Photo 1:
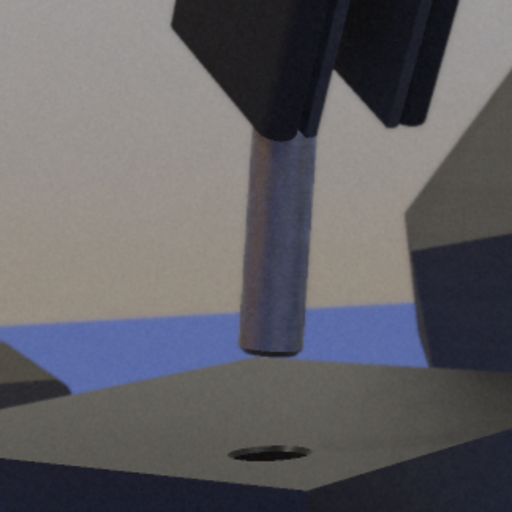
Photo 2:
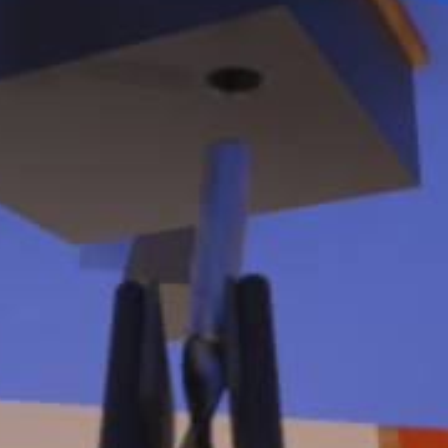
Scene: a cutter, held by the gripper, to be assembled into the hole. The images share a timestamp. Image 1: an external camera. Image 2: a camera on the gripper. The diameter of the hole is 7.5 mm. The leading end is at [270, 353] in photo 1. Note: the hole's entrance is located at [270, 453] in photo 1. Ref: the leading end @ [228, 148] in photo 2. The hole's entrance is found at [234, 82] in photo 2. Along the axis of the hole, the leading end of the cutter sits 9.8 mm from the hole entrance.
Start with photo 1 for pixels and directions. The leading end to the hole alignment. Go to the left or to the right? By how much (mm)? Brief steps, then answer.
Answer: Leading end at [270, 353], hole at [270, 453]
Gap along the axis ≈ 9.8 mm
Pushed straight in, it lands at [273, 451]
Its miss has a component of 3.6 px to the right
Scale that way ≈ 10.13 px/mm
Offset = 3.6 / 10.13 = 0.4 mm
Answer: Left, 0.4 mm
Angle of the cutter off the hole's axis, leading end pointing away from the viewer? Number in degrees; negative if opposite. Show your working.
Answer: If it were straight, the cutter would be seen about 83° from end-on
It's seen about 82° from end-on
Its tail end leans 83 - 82 = 1° toward the viewer, so its leading end points away from the viewer
Answer: 1
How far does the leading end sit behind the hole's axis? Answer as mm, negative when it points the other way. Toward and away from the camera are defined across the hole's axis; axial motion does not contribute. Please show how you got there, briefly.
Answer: Photo 1: leading end at [270, 353], hole at [270, 453]
Photo 2: leading end at [228, 148], hole at [234, 82]
Let g be the gap along the axis, d the offset away from photo 1's camera, and s the offset to the right in photo 1
s ≈ 0.4 mm
In photo 1 it looks 9.8 mm out along the axis: 0.98 g + 0.18 d = 9.8
In photo 2 it looks -0.7 mm across the axis (right is positive): -0.45 d - 0.89 s = -0.7
Solving: g = 9.9 mm, d = 0.8 mm
Answer: 0.8
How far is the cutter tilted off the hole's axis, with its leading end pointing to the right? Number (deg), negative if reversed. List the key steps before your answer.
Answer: Leading end at [270, 353]
20 mm back along its center line: [283, 150]
If it were straight, that would be at [262, 150]
The difference has a component of 20.7 px to the right
At about 10.25 px/mm, that's 20.7 / 10.25 = 2.0 mm
Its tail end leans asin(2.0 / 20) = 6° that way, so its leading end points to the left
Answer: -6
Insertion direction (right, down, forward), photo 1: [0.03, 0.99, 0.10]
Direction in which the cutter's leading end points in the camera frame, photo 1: [-0.07, 0.99, 0.10]
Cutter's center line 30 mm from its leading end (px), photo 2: [206, 363]
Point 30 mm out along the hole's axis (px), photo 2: [233, 291]
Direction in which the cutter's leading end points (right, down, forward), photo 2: [0.10, -0.91, 0.41]
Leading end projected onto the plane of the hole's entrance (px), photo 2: [229, 84]
